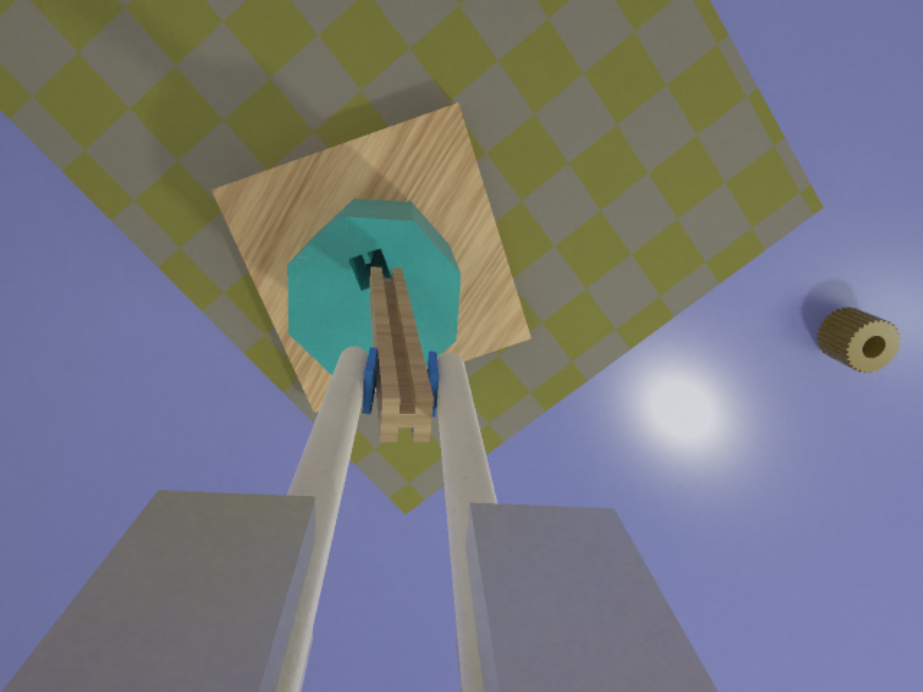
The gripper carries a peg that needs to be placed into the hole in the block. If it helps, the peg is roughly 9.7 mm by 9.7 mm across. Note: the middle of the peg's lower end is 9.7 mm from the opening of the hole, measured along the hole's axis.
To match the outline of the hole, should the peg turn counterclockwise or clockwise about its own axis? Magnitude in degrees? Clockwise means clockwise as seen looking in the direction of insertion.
24° counterclockwise

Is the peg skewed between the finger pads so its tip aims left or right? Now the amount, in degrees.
6° left

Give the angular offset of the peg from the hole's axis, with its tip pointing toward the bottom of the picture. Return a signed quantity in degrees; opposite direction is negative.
-6

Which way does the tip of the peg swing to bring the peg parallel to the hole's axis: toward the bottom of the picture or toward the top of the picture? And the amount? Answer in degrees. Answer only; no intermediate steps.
6° down

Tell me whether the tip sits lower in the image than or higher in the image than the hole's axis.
lower
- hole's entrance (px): [370, 269]
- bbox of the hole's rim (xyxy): [349, 249, 391, 290]
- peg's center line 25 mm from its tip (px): [390, 312]
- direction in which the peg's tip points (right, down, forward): [-0.16, -0.42, 0.90]
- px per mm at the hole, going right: 3.1
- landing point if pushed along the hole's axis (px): [386, 275]
